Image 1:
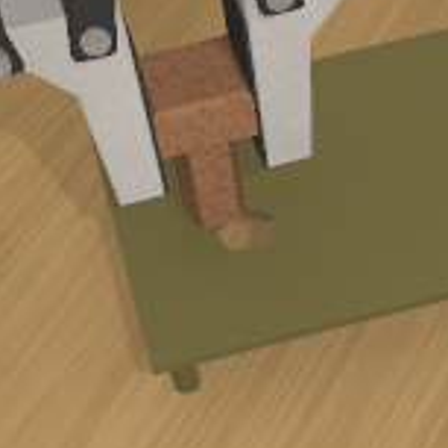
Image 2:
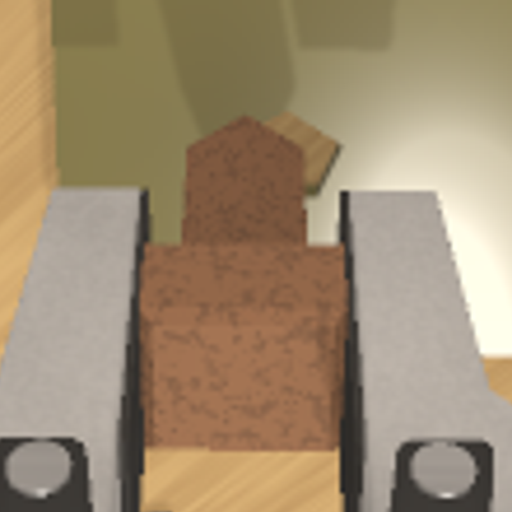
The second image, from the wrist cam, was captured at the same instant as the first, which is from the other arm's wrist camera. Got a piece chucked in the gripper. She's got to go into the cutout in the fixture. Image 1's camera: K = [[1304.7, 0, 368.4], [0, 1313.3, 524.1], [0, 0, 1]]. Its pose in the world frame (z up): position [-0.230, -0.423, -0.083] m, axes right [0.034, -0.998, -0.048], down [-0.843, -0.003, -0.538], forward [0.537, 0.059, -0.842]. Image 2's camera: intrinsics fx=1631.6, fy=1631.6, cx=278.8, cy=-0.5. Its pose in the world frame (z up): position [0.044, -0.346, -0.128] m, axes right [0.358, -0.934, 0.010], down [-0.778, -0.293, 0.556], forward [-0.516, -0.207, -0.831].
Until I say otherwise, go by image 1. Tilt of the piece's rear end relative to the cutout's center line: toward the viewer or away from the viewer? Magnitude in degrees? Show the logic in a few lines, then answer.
Leading end at [216, 207]
20 mm back along its center line: [199, 120]
If it were straight, that would be at [199, 120]
The difference has a component of 0.0 px toward the viewer
At about 3.91 px/mm, that's 0.0 / 3.91 = 0.0 mm
Its rear end leans asin(0.0 / 20) = 0° that way
Final answer: 0 deg
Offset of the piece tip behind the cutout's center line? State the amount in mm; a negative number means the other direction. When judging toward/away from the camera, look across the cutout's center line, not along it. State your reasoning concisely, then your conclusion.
Image 1: leading end at [216, 207], cutout at [244, 228]
Image 2: leading end at [245, 162], cutout at [284, 158]
Let g be the gap along the axis, d the offset away from image 1's camera, and s the offset to the right in image 1
s ≈ -4.3 mm
In image 1 it looks 4.6 mm out along the axis: 0.72 g + 0.7 d + 0.01 s = 4.6
In image 2 it looks 0.3 mm out along the axis: 0.63 g - 0.76 d + 0.12 s = 0.3
Solving: g = 4.1 mm, d = 2.4 mm
Final answer: 2.4
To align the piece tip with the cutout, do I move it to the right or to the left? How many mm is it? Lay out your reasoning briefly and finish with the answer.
Leading end at [216, 207], cutout at [244, 228]
Gap along the axis ≈ 4.2 mm
Pushed straight in, it lands at [219, 223]
Its miss has a component of 23.2 px to the left
Scale that way ≈ 5.36 px/mm
Offset = 23.2 / 5.36 = 4.3 mm
Final answer: Right, 4.3 mm
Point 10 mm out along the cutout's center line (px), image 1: [237, 188]
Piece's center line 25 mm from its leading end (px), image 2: [243, 348]
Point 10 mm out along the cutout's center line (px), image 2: [286, 224]
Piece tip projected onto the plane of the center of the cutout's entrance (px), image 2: [245, 136]
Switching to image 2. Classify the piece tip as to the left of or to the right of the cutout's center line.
Left
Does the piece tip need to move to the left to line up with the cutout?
No
